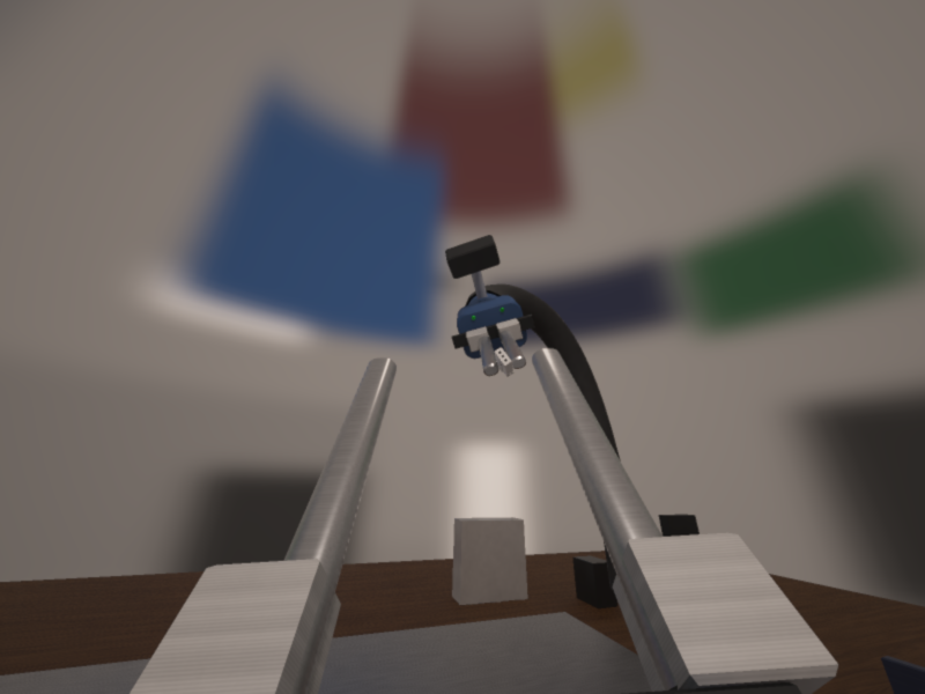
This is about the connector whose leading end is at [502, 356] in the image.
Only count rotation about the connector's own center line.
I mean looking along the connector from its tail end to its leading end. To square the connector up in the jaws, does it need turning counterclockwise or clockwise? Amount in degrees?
19 degrees counterclockwise
